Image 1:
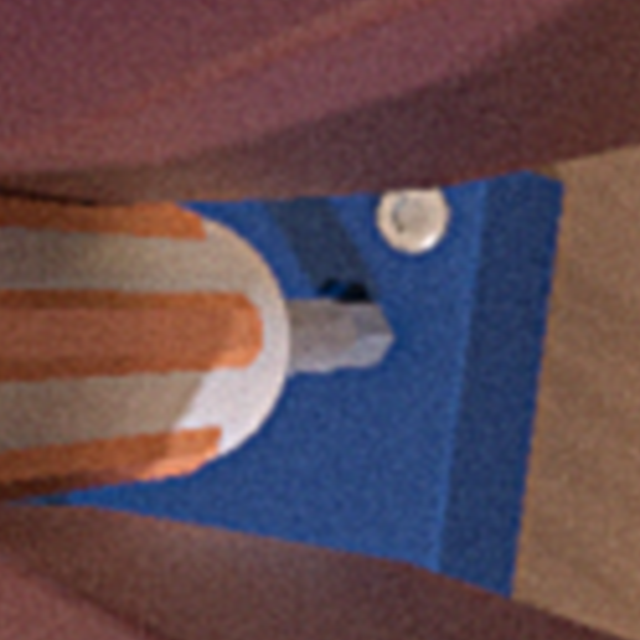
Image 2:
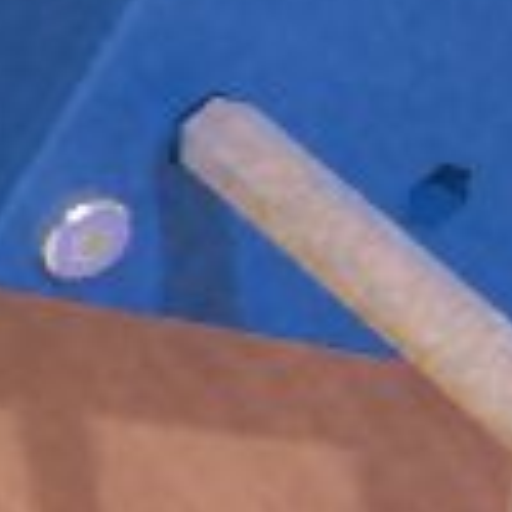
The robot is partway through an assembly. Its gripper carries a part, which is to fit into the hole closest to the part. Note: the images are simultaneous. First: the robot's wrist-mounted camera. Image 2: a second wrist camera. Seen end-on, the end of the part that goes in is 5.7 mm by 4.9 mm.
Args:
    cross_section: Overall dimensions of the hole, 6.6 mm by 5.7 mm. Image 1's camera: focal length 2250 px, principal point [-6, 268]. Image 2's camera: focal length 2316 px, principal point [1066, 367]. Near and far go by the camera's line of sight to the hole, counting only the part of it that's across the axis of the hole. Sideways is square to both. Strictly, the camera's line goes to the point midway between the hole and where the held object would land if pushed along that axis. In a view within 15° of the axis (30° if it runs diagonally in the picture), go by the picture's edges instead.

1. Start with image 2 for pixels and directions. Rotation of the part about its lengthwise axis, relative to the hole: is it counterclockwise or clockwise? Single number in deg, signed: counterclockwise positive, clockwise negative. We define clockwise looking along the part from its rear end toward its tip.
4
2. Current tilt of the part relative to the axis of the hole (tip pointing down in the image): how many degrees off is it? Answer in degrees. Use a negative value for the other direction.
1
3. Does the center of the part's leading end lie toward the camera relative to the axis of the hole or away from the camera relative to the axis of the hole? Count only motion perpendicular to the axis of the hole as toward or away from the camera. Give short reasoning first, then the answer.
Image 2: tip at [213, 130], hole at [209, 131]
Image 1: tip at [362, 333], hole at [341, 313]
Let g be the gap along the axis, d the offset away from image 2's camera, and s the offset downward in image 2
s ≈ -0.2 mm
In image 2 it looks 0.1 mm out along the axis: 0.75 g + 0.66 d = 0.1
In image 1 it looks -1.9 mm out along the axis: 0.35 g + 0.88 d - 0.33 s = -1.9
Solving: g = 3.2 mm, d = -3.5 mm
=> toward
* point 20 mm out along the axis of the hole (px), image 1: [251, 304]
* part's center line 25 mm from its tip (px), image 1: [253, 337]
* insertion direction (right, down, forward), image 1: [0.48, 0.05, 0.87]
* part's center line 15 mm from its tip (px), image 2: [356, 252]
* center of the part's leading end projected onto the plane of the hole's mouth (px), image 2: [183, 103]
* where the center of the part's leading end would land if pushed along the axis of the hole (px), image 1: [375, 335]
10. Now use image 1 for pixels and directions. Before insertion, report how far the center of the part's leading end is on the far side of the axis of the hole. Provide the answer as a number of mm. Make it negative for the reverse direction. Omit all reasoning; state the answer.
-3.2
